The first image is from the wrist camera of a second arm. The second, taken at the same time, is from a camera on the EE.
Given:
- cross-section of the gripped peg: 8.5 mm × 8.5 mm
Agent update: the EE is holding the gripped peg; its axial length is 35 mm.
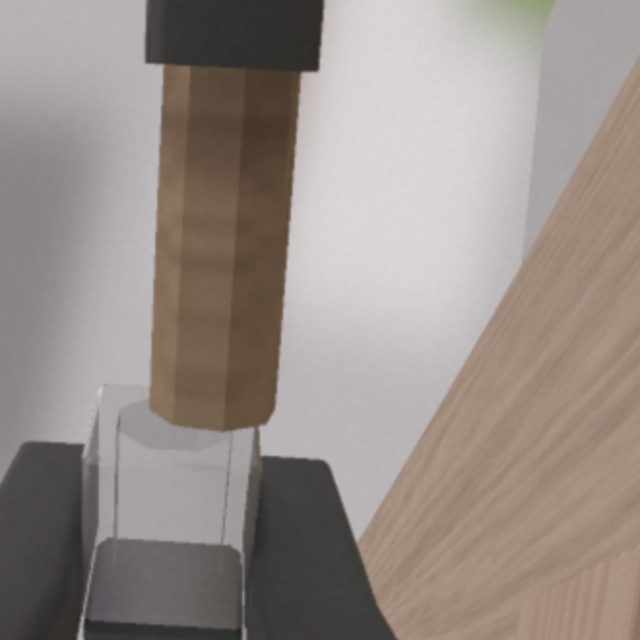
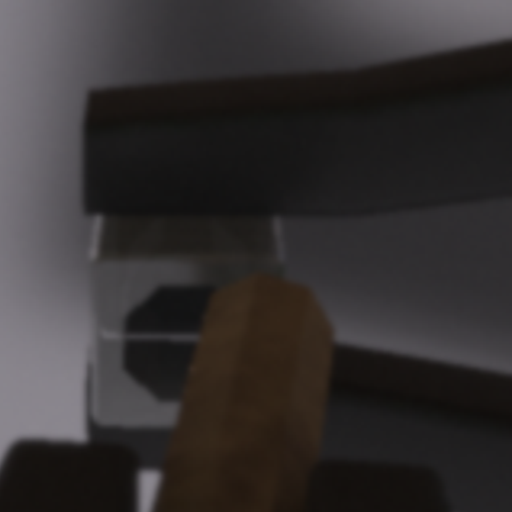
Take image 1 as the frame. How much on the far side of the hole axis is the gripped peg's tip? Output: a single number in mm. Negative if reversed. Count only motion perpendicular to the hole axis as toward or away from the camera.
-5.4
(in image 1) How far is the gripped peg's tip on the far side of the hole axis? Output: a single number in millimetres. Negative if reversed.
-5.4
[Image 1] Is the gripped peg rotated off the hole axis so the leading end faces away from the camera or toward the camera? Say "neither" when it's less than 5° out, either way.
toward
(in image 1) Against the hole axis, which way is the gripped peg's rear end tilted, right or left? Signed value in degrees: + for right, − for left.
-1.0
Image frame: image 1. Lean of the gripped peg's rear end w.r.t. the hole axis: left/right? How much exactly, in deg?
left, 1.0°
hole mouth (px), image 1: (175, 422)
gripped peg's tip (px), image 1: (212, 409)
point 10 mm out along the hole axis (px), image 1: (182, 303)
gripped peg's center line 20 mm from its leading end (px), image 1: (229, 130)
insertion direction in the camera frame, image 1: [-0.08, 0.83, 0.55]
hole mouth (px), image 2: (185, 344)
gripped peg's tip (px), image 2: (266, 334)
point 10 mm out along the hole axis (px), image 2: (185, 409)
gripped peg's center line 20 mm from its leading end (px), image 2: (235, 483)
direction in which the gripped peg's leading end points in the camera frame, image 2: [0.08, -0.59, 0.81]
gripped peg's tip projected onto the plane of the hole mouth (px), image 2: (264, 310)
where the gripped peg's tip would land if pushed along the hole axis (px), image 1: (209, 458)
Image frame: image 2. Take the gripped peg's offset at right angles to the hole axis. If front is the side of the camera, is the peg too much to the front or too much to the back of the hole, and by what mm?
Too much to the front, 2.4 mm.
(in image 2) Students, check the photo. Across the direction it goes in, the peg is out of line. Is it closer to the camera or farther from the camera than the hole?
Closer
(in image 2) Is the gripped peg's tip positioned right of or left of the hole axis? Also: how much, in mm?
right, 5.6 mm
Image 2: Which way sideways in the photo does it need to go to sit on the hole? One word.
left
